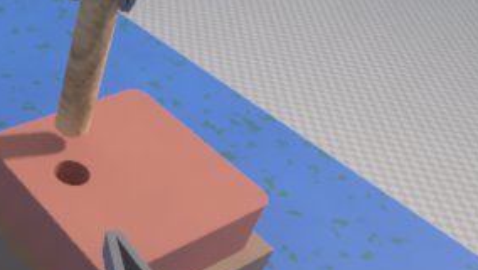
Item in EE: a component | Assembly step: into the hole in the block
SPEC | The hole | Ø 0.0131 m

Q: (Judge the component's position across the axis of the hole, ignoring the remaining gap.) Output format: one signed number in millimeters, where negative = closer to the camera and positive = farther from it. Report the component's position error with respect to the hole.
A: 17.0
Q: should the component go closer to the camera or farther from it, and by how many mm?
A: closer to the camera, 17.0 mm
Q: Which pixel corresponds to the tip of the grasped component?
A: (70,129)
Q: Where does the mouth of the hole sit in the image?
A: (72,172)
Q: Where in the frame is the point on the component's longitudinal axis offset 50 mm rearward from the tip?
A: (98,11)
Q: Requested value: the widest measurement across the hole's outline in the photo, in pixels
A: 37 px
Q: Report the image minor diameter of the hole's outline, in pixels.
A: 24 px
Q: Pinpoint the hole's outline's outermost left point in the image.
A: (54,168)
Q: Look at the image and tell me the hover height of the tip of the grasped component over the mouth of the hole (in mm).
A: 5.5 mm
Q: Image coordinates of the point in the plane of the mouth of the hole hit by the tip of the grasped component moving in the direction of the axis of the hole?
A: (68,140)
